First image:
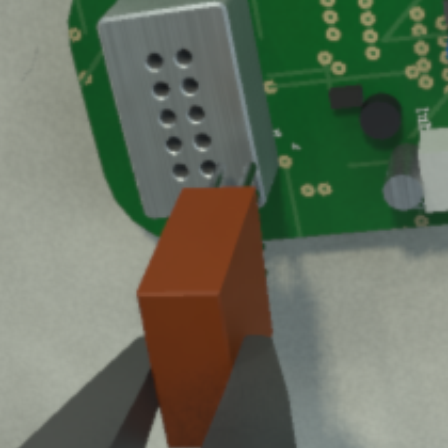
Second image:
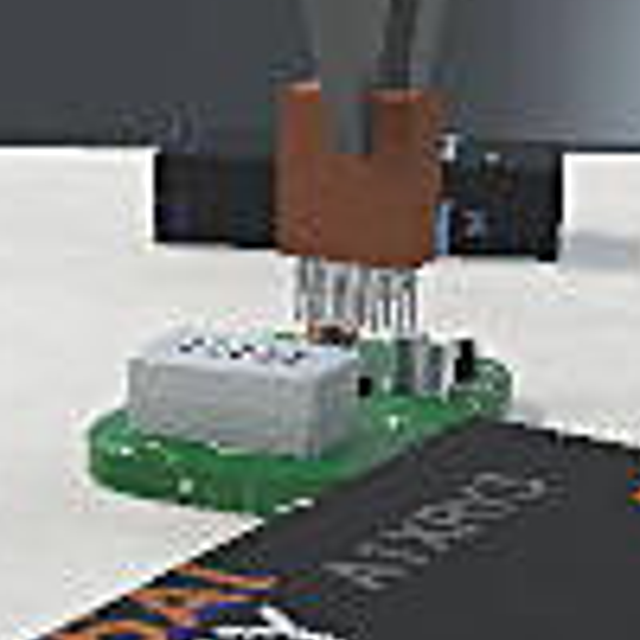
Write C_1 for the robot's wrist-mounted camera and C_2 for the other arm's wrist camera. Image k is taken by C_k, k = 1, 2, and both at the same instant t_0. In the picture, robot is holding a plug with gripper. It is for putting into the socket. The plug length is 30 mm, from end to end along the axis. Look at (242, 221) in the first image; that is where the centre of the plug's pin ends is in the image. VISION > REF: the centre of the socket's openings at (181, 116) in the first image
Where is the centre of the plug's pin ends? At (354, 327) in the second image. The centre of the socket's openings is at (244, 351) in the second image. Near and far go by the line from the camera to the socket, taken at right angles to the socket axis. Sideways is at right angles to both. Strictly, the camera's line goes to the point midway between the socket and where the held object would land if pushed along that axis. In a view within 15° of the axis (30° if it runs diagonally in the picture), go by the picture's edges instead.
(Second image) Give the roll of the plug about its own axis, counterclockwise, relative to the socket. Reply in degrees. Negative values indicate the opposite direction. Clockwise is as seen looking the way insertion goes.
-6

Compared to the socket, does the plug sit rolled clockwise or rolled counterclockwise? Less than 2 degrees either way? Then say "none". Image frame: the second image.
clockwise

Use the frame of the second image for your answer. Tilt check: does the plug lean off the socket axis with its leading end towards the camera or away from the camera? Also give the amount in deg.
1 degree towards

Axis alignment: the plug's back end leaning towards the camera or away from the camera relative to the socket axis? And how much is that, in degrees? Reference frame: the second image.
1 degree away
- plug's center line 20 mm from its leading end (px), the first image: (210, 316)
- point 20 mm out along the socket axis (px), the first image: (134, 198)
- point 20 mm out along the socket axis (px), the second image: (246, 196)
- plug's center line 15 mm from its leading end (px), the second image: (358, 211)
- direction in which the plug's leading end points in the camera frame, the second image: [-0.04, 0.98, 0.20]
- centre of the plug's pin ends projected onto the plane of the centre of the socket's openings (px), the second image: (353, 353)
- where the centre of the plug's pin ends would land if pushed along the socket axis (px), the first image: (248, 207)

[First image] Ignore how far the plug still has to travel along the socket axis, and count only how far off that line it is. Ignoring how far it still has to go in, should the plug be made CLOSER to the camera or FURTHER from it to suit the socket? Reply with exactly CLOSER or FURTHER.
CLOSER

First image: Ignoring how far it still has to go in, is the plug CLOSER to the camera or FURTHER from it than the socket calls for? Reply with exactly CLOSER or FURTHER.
FURTHER
